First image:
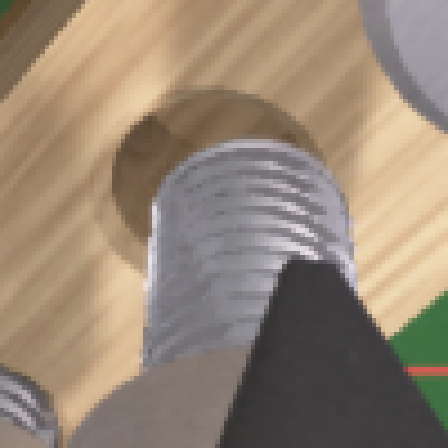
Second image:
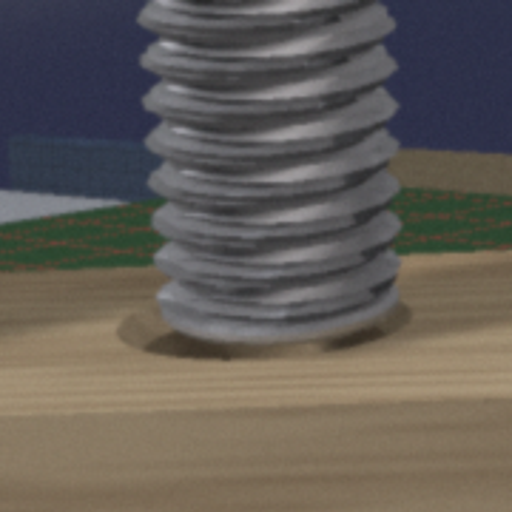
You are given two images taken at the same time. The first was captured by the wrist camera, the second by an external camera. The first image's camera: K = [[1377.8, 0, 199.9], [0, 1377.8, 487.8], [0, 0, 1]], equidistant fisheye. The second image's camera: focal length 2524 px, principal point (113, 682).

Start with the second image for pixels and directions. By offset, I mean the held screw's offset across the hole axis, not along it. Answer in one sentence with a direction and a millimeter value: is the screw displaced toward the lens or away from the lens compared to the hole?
It is displaced 4 mm toward the lens.
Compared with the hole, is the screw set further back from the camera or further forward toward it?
Further forward
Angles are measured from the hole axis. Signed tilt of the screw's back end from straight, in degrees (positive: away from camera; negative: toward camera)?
-4°
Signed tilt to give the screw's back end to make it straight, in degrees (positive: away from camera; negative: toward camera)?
+4°
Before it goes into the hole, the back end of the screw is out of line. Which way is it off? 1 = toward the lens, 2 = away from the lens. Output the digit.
1
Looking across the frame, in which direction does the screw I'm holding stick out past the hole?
To the right.
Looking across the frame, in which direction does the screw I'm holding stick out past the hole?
To the right.
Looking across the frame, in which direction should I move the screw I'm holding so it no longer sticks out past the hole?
To the left.
